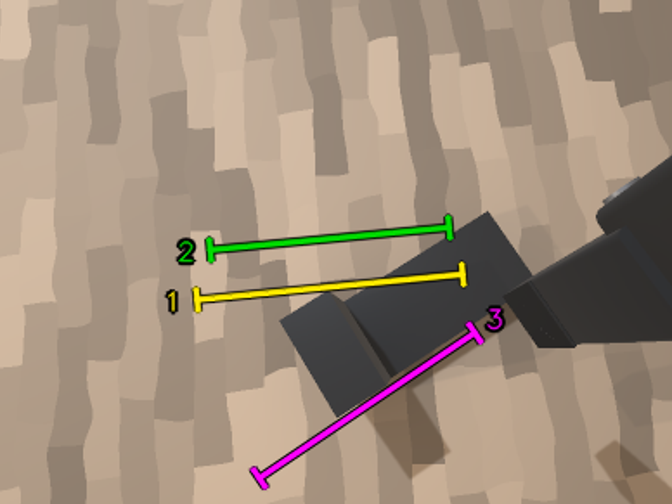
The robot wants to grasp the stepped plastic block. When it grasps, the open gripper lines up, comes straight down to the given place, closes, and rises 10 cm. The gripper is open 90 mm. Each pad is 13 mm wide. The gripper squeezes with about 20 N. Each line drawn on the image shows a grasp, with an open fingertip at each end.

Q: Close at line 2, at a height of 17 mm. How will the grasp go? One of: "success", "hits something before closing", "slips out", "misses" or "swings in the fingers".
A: misses
